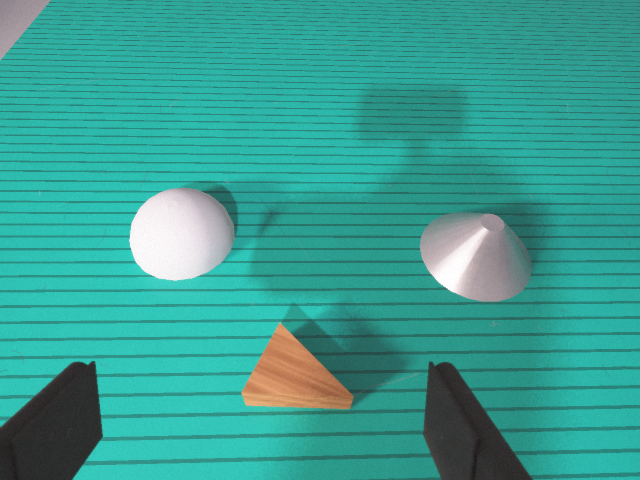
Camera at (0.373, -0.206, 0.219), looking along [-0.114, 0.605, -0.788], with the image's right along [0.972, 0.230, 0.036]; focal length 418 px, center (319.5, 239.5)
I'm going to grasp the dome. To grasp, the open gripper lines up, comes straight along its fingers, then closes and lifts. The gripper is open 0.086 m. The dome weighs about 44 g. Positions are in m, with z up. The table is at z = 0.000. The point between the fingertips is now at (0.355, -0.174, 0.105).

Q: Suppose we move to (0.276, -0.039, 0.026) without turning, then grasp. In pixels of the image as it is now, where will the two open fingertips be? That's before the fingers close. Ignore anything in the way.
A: (151, 193) and (288, 195)

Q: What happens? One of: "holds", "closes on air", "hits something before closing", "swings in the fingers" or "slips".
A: hits something before closing
